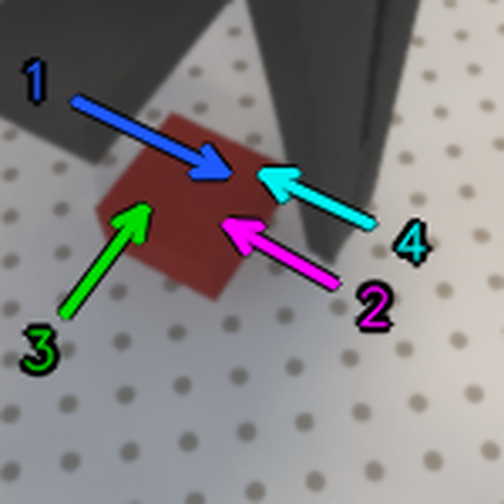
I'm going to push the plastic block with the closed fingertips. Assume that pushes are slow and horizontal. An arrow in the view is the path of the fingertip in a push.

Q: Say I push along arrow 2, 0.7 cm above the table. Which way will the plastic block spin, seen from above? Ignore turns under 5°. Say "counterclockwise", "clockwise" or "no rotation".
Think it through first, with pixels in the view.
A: The push goes from (333, 283) to (229, 224).
In the view, it goes mostly left.
The center of mass is at (192, 204).
The push's line passes through the center of mass.
Pushing left, through the center of mass, slides it with almost no turn.
Answer: no rotation
